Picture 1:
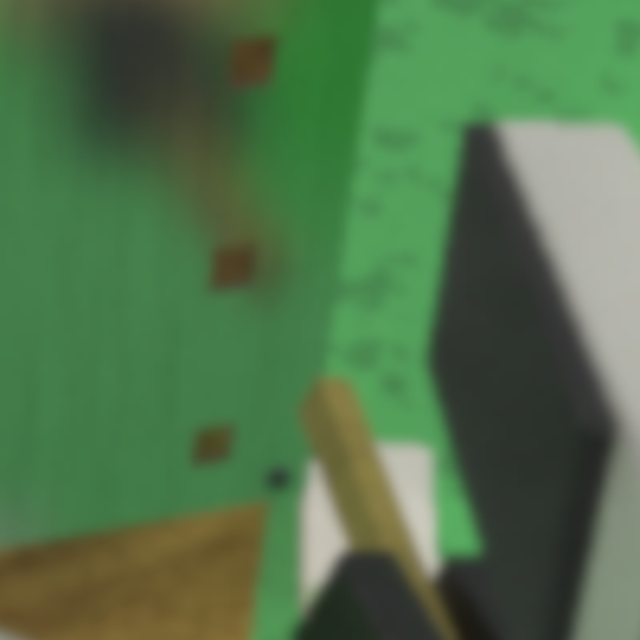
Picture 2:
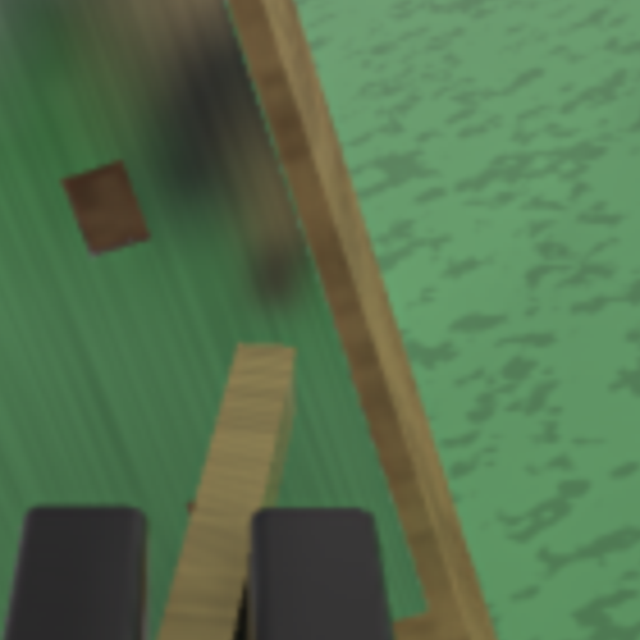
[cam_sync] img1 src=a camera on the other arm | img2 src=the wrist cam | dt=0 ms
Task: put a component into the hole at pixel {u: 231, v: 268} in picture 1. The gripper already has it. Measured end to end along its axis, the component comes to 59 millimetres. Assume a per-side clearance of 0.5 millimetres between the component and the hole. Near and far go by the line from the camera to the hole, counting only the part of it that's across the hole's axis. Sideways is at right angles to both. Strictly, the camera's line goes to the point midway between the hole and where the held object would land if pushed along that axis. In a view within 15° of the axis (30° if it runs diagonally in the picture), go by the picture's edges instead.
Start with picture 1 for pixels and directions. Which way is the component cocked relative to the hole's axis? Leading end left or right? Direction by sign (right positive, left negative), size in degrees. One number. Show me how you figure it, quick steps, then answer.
Leading end at [323, 395]
20 mm back along its center line: [362, 496]
If it were straight, that would be at [372, 494]
The difference has a component of 9.9 px left
At about 7.16 px/mm, that's 9.9 / 7.16 = 1.4 mm
Its back end leans asin(1.4 / 20) = 4° that way, so its leading end points right
Final answer: 4
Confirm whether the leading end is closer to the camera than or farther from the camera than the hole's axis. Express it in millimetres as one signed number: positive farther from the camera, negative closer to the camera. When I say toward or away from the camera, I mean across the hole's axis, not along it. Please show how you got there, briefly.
Picture 1: leading end at [323, 395], hole at [231, 268]
Picture 2: leading end at [266, 381], hole at [106, 209]
Let g be the gap along the axis, d the offset away from picture 1's camera, and s the offset to the right in picture 1
s ≈ 4.0 mm
In picture 1 it looks 22.7 mm out along the axis: 0.72 g + 0.69 d - 0.01 s = 22.7
In picture 2 it looks 18.9 mm across the axis (right is positive): 0.86 d + 0.51 s = 18.9
Solving: g = 12.8 mm, d = 19.6 mm
Final answer: 19.6
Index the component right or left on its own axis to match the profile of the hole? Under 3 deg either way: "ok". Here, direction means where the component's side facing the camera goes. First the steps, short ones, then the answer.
Across its leading end, its midline runs from [307, 393] to [339, 398]
Matched to the hole, that would run from [306, 397] to [341, 393]
So it's rolled about 19° right
Final answer: Left
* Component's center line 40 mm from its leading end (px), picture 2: [209, 620]
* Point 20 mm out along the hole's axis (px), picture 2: [81, 291]
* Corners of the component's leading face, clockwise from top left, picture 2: [238, 343], [296, 347], [293, 418], [236, 415]
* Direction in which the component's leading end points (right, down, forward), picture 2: [0.22, -0.53, 0.82]
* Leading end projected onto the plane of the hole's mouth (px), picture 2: [271, 325]
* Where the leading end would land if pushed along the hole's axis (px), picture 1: [295, 337]
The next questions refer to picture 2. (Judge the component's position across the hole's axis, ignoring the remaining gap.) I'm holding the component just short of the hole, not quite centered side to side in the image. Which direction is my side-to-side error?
Rightward.
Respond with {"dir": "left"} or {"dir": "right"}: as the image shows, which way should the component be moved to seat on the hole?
{"dir": "left"}
